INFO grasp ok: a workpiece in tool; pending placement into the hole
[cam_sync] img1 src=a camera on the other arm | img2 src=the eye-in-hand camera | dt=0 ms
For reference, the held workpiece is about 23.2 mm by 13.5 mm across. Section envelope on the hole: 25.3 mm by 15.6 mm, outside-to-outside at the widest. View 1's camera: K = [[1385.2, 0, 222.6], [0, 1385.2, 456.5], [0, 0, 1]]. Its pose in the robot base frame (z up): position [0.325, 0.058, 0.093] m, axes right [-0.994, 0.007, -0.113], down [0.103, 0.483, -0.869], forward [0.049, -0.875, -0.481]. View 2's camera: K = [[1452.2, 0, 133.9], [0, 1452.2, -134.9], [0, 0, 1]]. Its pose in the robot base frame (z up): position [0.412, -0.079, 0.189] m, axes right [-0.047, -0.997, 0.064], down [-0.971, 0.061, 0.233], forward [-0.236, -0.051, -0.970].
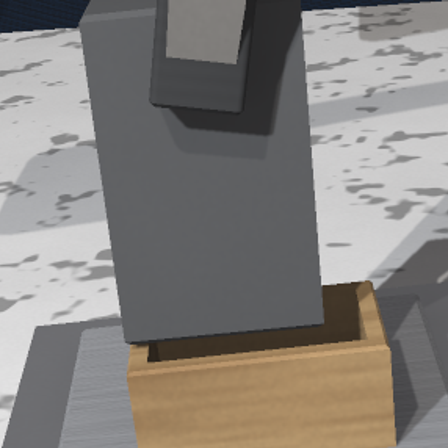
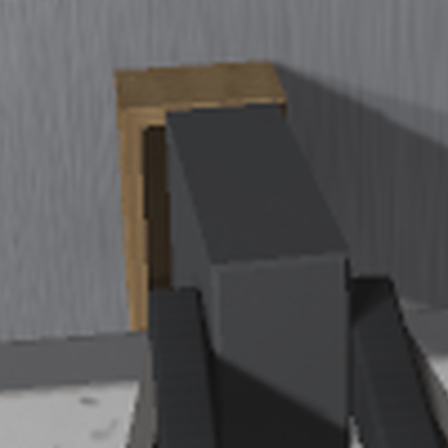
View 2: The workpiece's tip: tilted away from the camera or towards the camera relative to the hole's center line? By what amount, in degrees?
towards, 1 degree
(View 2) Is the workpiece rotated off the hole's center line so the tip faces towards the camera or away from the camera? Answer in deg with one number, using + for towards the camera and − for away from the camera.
1
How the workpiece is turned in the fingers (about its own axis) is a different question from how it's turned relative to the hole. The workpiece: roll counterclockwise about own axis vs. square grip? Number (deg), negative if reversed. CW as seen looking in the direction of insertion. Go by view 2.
0
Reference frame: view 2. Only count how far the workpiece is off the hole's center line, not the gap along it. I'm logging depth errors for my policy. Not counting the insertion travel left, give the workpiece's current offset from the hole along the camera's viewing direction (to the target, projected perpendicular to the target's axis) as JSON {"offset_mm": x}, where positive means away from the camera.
{"offset_mm": -3.1}
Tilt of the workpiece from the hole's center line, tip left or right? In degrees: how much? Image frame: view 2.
left, 2 degrees
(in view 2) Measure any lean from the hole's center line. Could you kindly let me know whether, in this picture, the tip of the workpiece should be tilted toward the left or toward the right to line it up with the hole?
The tip should be tilted toward the right.
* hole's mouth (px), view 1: (254, 324)
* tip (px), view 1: (224, 316)
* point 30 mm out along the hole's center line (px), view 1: (226, 71)
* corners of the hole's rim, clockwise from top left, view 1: (152, 309), (355, 287), (367, 339), (146, 363)
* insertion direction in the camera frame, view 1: [0.11, 0.87, 0.48]
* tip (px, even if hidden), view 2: (223, 192)
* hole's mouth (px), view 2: (208, 218)
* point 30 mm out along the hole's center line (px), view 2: (241, 355)
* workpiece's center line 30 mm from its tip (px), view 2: (270, 327)
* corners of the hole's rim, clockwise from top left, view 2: (139, 127), (268, 118), (273, 306), (149, 315)
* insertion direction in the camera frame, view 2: [-0.06, -0.23, 0.97]
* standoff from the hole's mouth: 0.5 mm
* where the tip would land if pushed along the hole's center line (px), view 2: (223, 190)
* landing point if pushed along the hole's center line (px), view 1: (224, 320)
